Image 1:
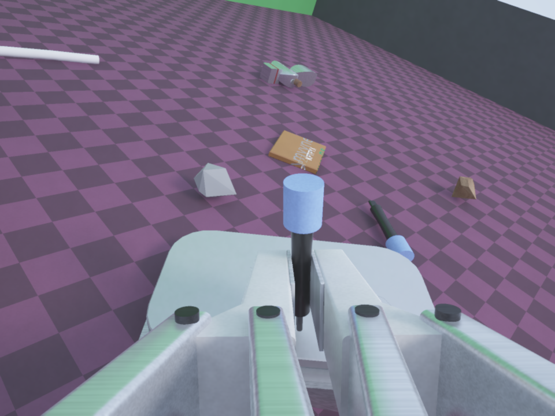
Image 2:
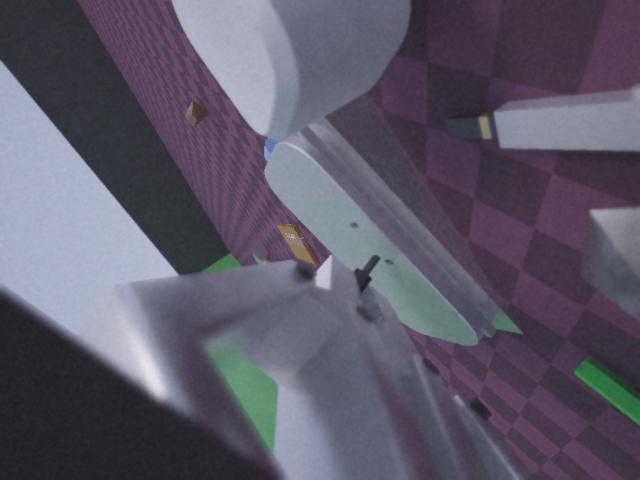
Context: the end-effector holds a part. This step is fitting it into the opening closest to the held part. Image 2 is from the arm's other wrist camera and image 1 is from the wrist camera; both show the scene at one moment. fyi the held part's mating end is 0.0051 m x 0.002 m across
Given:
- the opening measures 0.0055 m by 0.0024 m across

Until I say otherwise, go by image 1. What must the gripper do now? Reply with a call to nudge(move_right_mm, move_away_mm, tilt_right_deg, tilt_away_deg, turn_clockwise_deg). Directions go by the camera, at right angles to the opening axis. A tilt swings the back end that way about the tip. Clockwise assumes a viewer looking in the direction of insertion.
nudge(-6.1, 2.2, 7, -5, 2)
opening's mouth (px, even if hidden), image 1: (281, 322)
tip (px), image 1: (299, 326)
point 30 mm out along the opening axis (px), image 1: (292, 257)
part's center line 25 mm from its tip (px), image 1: (301, 265)
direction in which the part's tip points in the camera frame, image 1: [0.00, 0.88, 0.48]
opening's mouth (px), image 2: (389, 262)
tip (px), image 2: (377, 256)
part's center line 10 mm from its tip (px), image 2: (360, 279)
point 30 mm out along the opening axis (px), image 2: (335, 325)
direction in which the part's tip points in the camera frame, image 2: [0.61, -0.78, 0.18]
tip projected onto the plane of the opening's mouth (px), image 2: (382, 250)
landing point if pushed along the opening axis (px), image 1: (297, 331)
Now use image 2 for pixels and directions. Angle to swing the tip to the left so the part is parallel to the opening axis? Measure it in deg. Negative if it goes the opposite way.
-4
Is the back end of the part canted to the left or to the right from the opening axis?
right
